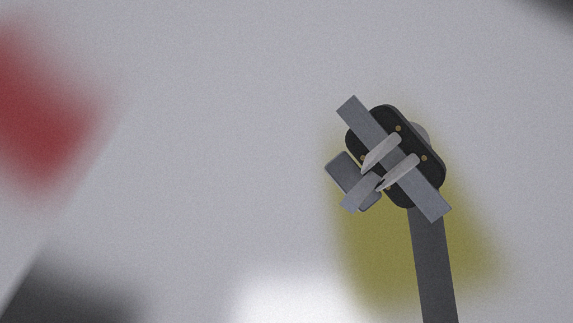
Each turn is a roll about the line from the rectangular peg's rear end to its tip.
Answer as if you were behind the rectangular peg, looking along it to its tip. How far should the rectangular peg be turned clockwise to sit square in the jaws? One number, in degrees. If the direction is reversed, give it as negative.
-15

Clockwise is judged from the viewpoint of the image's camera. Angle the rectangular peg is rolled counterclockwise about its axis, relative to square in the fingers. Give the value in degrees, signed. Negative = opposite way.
15

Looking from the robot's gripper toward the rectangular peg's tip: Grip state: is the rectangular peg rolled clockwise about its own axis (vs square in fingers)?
Yes

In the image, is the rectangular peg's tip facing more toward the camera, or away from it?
Toward
